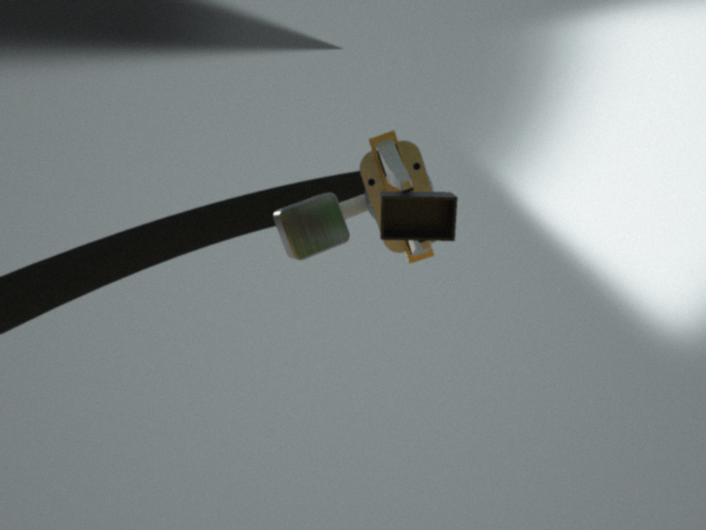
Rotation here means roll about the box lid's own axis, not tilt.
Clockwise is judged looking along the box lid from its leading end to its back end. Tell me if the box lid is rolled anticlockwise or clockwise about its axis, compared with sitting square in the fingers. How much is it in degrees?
Clockwise, 20°
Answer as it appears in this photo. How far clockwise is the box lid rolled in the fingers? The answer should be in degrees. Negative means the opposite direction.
20
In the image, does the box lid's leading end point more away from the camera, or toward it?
Toward
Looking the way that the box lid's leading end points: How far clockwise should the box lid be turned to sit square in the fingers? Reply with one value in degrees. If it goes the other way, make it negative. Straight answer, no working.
20
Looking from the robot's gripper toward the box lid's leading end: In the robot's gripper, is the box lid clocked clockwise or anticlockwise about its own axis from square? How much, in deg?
Anticlockwise, 20°
